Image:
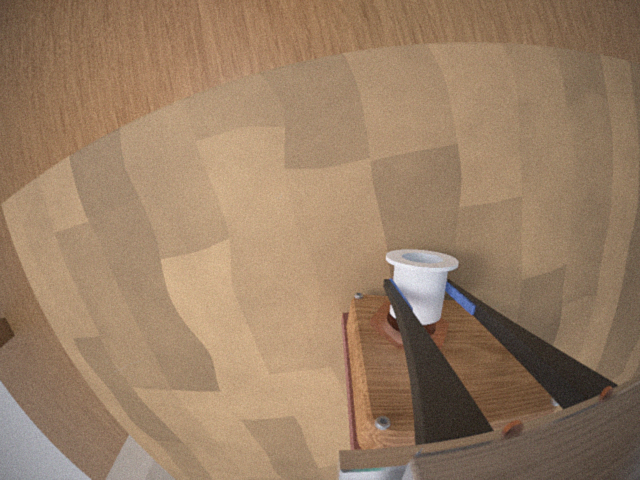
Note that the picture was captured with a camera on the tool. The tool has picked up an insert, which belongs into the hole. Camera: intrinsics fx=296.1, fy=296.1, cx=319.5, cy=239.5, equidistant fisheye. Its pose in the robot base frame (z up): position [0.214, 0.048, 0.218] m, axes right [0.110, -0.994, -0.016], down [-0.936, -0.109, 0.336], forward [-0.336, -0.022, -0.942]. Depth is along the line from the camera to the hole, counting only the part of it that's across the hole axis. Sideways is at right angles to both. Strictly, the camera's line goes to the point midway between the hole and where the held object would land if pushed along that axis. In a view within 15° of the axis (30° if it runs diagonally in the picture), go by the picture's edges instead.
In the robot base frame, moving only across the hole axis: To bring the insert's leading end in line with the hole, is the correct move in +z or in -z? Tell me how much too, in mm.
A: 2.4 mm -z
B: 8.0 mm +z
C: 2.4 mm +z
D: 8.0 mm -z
C
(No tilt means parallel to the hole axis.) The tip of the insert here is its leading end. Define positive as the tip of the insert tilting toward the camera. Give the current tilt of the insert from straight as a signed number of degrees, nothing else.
5.9
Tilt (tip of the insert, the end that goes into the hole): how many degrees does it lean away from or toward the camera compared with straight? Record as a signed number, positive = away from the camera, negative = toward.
-5.9°
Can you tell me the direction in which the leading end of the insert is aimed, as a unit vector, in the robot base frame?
[-0.99, -0.08, 0.15]
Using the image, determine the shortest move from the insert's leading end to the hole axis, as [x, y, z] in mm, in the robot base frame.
[0.0, 1.6, 2.4]
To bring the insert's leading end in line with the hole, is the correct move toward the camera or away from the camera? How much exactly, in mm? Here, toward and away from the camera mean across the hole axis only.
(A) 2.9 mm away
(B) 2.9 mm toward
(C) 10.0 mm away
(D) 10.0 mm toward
B
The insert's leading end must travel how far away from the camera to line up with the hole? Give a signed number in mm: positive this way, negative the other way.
-2.9
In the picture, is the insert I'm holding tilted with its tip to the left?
No
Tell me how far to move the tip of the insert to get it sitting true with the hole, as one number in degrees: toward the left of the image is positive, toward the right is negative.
8.0°
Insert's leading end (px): (415, 312)
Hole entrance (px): (411, 321)
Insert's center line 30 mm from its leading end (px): (421, 264)
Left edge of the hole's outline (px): (387, 314)
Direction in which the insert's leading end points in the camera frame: [-0.03, 0.98, 0.19]
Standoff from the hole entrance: 4.6 mm
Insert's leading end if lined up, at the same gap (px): (413, 315)
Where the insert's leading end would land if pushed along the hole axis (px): (413, 319)
